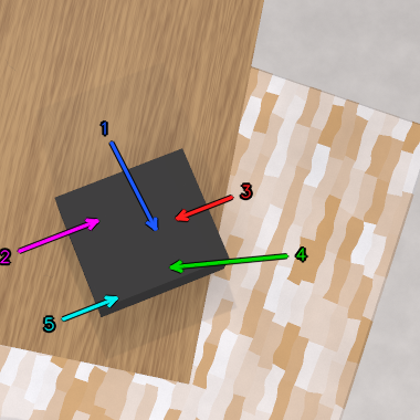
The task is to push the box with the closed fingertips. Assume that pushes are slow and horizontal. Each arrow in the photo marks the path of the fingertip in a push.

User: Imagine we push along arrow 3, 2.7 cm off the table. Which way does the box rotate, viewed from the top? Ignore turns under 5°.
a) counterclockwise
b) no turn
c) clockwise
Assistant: b
